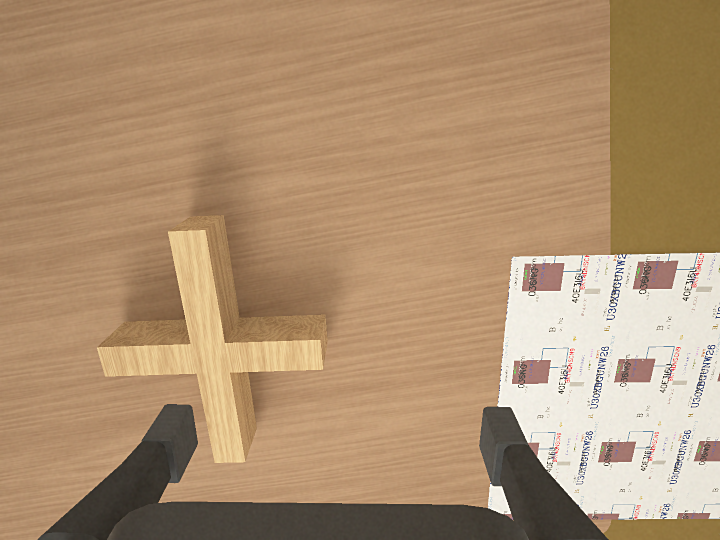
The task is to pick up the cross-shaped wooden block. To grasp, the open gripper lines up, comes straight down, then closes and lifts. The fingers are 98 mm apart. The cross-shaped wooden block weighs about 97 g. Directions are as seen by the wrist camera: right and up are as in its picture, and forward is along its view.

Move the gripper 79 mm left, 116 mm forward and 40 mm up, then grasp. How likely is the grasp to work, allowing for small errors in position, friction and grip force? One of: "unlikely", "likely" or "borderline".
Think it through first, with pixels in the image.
Open fingertips: (134, 292) and (297, 293)
Their height above the table: 8 mm
Way in: clear.
The fingers overlap it by 24 mm from their tips.
Width at the pads: 19 mm
Once gripped, the pads press on it head-on.
Weight: about 97 g
Center of mass: (218, 344), 30 mm horizontally from the middle of where it's gripped
The pads can hold that.
Answer: likely

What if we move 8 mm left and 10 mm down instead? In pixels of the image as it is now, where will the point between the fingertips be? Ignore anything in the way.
(313, 455)

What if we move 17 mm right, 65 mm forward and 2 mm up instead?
(379, 375)
